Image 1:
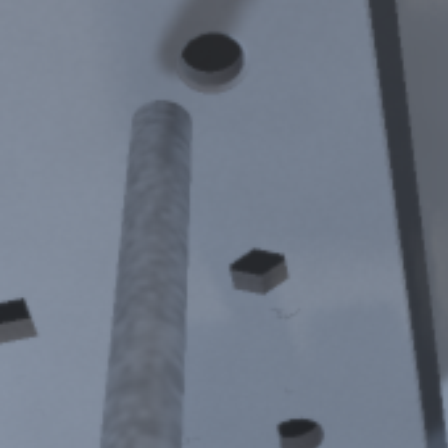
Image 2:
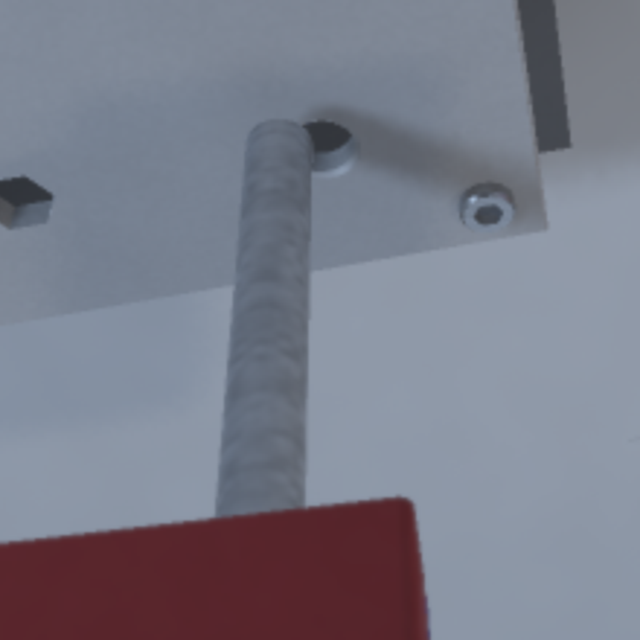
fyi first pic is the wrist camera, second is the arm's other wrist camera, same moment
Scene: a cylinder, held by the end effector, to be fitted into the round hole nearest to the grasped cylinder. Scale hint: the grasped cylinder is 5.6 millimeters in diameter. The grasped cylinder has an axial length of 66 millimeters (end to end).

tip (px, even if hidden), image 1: (162, 120)
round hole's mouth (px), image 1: (212, 63)
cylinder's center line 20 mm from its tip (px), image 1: (152, 274)
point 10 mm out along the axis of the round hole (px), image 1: (219, 125)
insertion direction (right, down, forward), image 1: [-0.16, -0.53, 0.83]
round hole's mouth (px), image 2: (321, 150)
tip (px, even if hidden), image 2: (279, 141)
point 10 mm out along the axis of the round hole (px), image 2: (323, 230)
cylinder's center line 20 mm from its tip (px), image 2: (270, 311)
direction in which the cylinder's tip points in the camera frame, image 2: [-0.09, -0.55, 0.83]
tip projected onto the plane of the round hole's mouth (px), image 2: (279, 109)
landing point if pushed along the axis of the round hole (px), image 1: (161, 95)

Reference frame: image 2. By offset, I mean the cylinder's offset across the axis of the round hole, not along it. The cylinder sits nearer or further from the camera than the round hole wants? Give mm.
Nearer, 4.9 mm.

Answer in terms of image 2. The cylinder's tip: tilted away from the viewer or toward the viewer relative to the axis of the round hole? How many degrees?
away, 4°

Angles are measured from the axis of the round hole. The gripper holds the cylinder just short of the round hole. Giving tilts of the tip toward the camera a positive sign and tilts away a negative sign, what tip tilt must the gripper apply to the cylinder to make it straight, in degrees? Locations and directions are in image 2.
+4°

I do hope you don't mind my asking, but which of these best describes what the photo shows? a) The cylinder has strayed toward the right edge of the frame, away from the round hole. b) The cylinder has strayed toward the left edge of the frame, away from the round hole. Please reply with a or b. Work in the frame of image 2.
b

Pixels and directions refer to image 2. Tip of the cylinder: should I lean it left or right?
Left.

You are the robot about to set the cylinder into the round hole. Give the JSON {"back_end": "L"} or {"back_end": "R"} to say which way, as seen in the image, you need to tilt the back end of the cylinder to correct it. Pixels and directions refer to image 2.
{"back_end": "R"}

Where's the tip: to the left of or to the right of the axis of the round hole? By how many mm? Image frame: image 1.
left, 5.1 mm

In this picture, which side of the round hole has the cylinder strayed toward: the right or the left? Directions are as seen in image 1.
It has strayed toward the left.
